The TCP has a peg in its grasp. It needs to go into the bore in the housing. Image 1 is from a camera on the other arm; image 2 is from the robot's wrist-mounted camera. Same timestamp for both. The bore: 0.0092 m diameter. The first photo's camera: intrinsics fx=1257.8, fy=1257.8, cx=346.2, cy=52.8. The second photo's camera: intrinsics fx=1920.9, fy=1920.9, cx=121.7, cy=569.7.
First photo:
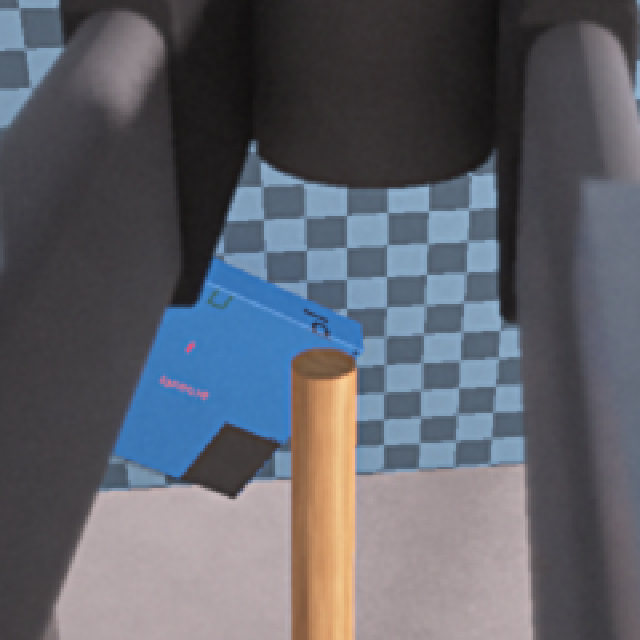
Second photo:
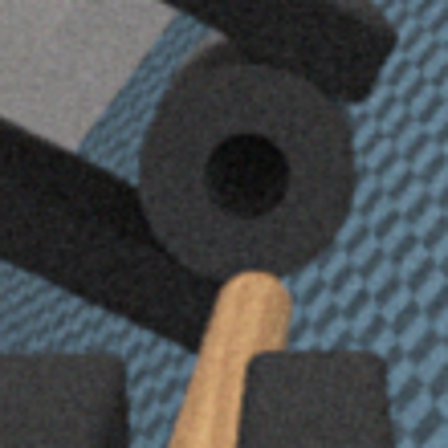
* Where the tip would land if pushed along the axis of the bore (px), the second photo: (262, 244)
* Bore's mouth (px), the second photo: (247, 176)
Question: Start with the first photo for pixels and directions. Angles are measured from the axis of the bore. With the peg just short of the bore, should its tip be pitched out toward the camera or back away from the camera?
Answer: Out toward the camera
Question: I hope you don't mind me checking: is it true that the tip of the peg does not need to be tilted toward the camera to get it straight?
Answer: No
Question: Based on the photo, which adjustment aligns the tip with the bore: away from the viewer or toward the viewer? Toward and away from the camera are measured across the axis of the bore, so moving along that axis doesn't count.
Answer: Toward
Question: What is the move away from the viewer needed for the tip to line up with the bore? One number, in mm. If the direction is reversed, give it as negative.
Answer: -5.5
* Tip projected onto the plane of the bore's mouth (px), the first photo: (322, 123)
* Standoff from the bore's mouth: 27.3 mm
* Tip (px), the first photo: (323, 363)
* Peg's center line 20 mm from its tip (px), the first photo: (322, 526)
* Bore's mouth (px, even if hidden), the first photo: (374, 142)
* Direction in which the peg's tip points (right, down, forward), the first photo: [0.01, -0.97, -0.26]
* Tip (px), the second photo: (254, 309)
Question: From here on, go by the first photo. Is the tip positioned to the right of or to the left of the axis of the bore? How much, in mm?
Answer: Left, 5.1 mm
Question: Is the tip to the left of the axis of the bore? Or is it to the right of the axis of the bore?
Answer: Left
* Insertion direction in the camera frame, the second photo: [0.09, -0.38, 0.92]
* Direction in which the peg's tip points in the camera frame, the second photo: [0.13, -0.37, 0.92]
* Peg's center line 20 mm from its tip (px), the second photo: (240, 367)
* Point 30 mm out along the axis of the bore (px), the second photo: (235, 239)
